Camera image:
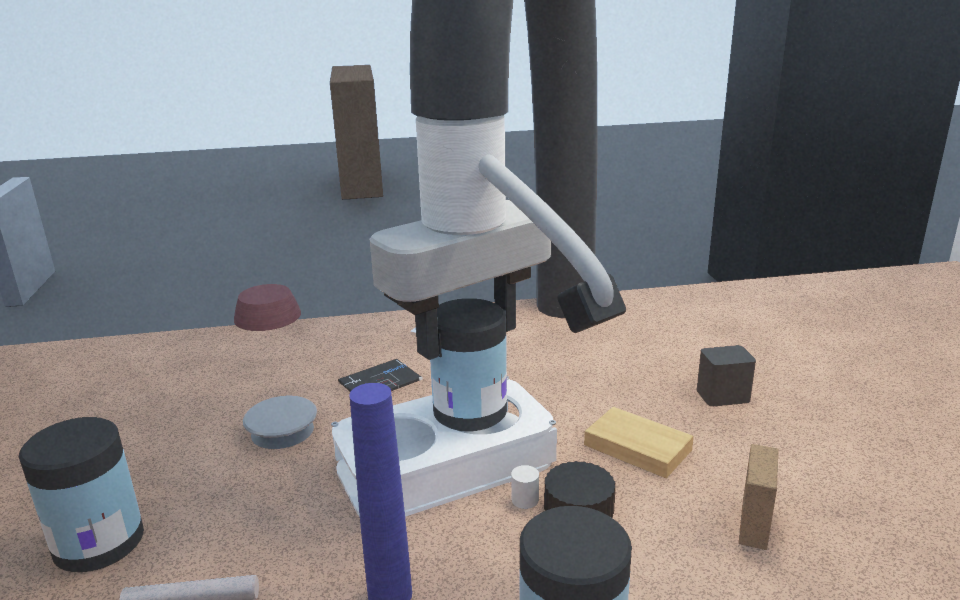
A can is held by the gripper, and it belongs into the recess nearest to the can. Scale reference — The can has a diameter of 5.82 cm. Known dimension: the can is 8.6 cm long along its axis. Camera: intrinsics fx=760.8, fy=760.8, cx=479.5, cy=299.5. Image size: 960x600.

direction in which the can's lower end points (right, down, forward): [0.03, 0.91, 0.41]
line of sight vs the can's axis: 57°
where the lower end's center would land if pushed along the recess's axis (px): [470, 412]

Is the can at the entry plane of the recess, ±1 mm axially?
yes

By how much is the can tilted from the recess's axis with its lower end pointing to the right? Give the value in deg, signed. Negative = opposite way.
0
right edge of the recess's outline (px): [519, 410]
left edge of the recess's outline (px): [444, 412]
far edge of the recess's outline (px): [480, 392]
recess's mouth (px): [481, 411]
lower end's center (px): [470, 411]
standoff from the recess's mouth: 0.0001 m
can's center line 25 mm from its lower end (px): [469, 384]
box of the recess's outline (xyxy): [444, 392, 519, 432]

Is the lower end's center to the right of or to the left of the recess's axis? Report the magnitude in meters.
left, 0.0090 m
